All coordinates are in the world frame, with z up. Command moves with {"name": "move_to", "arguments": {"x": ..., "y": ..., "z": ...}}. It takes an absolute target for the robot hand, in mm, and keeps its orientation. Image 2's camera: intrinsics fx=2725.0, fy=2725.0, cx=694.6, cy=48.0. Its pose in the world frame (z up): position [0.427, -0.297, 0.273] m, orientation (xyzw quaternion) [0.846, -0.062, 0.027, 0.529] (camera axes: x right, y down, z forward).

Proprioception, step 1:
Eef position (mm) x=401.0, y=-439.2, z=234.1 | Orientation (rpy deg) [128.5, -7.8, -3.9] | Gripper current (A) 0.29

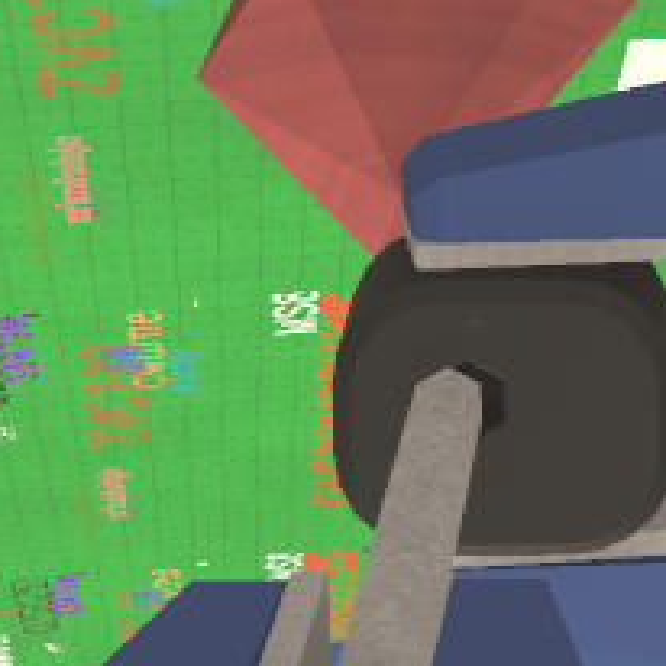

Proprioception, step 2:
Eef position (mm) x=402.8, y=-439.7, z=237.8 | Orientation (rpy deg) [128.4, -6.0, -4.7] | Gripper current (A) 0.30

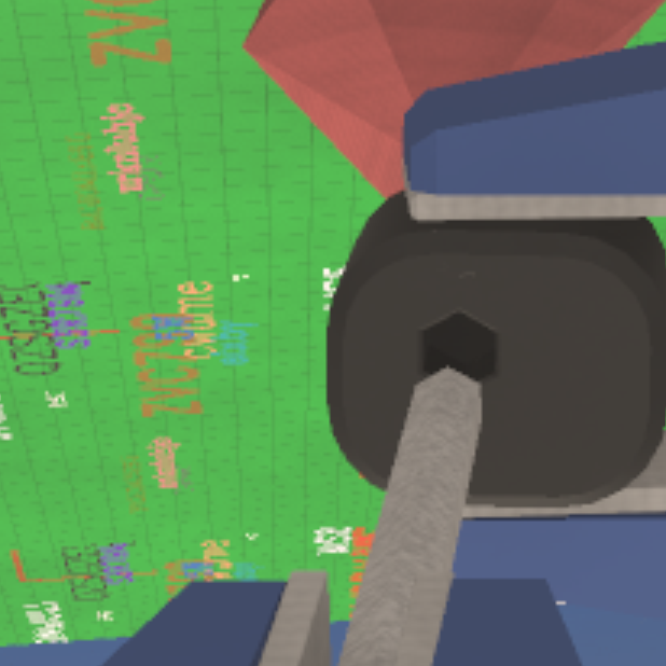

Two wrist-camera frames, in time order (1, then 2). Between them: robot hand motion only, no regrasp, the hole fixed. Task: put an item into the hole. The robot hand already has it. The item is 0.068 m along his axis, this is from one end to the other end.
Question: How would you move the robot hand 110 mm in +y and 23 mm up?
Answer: {"name": "move_to", "arguments": {"x": 402.8, "y": -329.7, "z": 260.8}}

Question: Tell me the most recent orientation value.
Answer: [128.4, -6.0, -4.7]

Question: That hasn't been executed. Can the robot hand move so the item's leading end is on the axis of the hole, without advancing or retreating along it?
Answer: {"name": "move_to", "arguments": {"x": 403.3, "y": -438.8, "z": 236.6}}

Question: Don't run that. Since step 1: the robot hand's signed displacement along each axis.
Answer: x=1.8, y=-0.5, z=3.7
